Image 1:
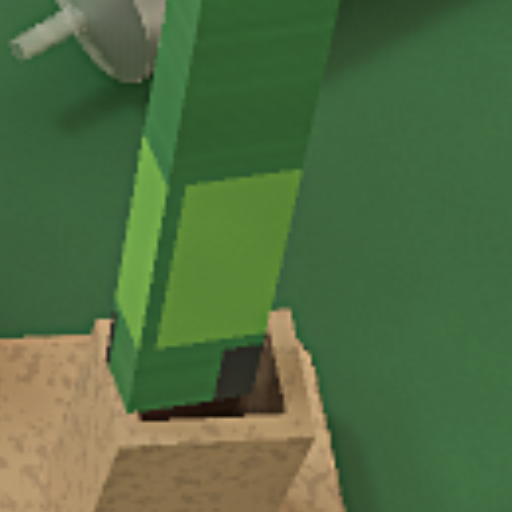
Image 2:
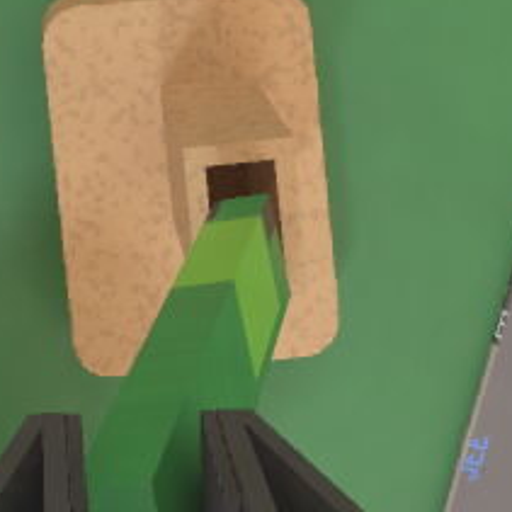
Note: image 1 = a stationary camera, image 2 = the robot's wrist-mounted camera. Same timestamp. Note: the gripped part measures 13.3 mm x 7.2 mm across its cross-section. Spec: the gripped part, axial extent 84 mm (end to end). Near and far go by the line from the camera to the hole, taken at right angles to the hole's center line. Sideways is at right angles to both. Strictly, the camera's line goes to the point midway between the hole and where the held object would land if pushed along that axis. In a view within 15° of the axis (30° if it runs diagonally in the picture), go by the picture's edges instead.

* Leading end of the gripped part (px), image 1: (178, 376)
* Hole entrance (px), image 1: (205, 377)
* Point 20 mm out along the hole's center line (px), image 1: (243, 290)
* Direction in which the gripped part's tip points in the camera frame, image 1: [0.00, 0.75, 0.66]
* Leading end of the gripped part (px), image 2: (252, 248)
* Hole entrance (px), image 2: (245, 220)
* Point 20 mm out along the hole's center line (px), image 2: (266, 267)
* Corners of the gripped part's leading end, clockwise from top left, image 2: (214, 201), (269, 193), (291, 294), (236, 302)
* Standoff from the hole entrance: 1.5 mm
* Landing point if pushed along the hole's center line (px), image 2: (251, 244)
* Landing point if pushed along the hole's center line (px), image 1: (175, 382)
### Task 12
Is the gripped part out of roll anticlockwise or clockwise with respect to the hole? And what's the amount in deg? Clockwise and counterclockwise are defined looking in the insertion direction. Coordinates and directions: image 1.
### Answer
7° anticlockwise
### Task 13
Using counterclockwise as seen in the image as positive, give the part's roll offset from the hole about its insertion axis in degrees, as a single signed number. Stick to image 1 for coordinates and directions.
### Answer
7
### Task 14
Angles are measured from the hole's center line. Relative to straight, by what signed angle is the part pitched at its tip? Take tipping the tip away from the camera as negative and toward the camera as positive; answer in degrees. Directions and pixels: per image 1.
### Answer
+13°
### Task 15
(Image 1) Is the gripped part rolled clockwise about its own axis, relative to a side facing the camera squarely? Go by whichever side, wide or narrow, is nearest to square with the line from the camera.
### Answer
No
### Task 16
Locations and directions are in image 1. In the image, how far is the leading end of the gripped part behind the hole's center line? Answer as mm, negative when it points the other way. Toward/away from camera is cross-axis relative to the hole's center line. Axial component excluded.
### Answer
-2.0
